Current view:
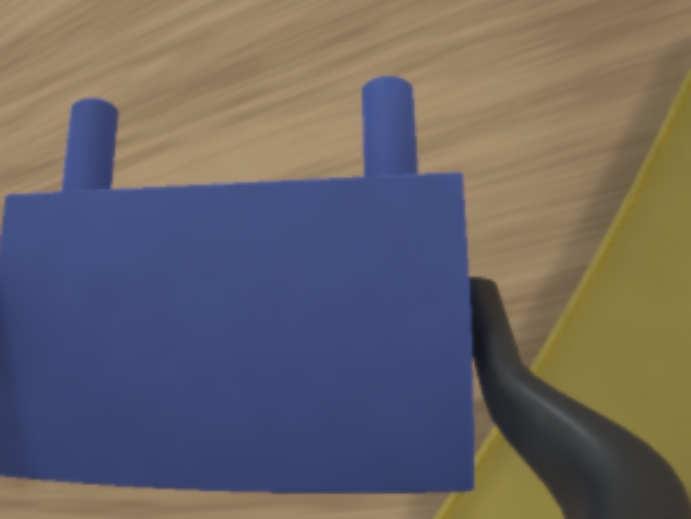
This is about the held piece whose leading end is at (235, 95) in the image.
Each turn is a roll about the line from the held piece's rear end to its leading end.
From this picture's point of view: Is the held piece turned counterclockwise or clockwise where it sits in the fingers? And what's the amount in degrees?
10° counterclockwise
